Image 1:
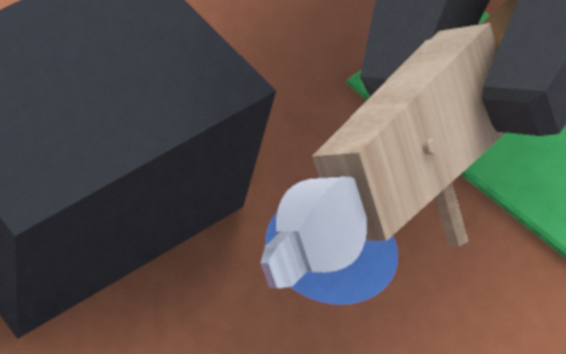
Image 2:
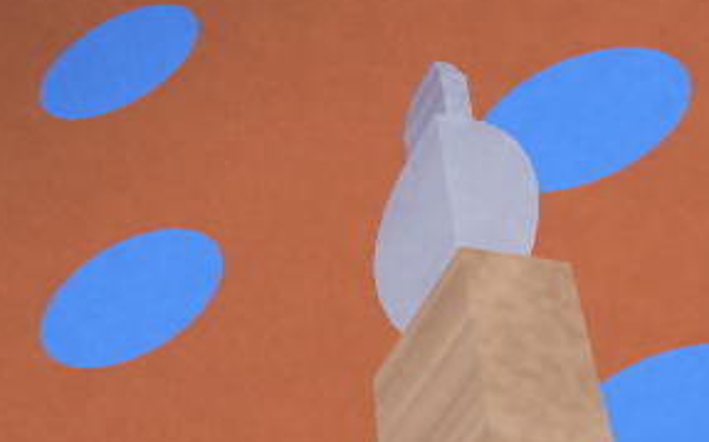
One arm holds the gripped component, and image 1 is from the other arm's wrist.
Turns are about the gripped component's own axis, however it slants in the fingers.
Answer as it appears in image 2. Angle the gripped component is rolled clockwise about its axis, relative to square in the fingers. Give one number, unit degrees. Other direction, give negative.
12.1
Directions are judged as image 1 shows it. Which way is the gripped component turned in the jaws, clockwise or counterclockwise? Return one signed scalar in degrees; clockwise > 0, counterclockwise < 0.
-12.1
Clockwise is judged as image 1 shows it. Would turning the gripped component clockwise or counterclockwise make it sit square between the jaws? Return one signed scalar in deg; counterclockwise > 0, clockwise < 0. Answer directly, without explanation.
-12.1
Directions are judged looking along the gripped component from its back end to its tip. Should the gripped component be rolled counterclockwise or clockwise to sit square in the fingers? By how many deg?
Counterclockwise, 12.1°
